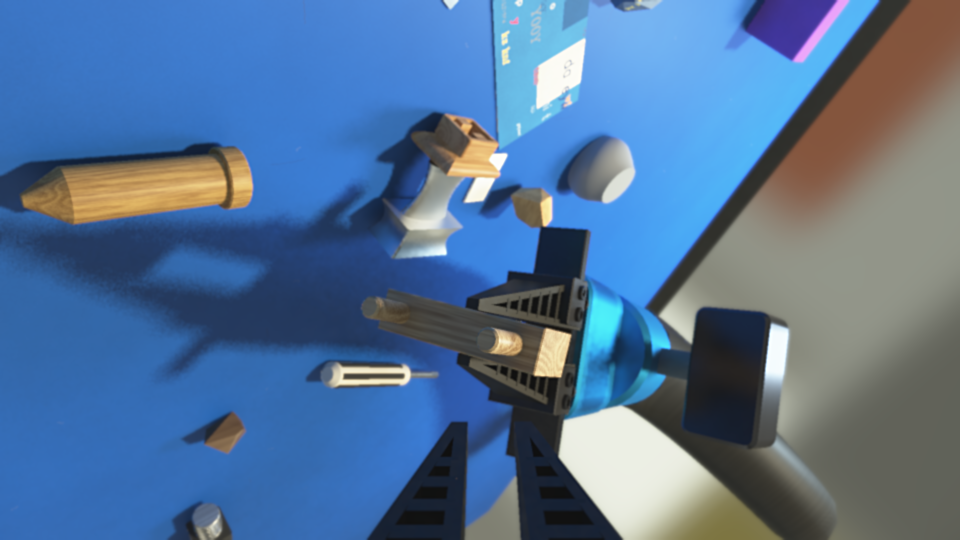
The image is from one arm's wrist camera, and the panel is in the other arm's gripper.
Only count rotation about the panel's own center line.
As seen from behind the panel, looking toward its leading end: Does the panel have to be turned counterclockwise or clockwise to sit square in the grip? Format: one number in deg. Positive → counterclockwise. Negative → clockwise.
-5

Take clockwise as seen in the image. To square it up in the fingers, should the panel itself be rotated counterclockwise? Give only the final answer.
yes

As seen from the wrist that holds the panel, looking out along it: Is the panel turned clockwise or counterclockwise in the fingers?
counterclockwise

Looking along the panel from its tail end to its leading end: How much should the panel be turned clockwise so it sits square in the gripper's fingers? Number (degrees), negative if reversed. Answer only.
5
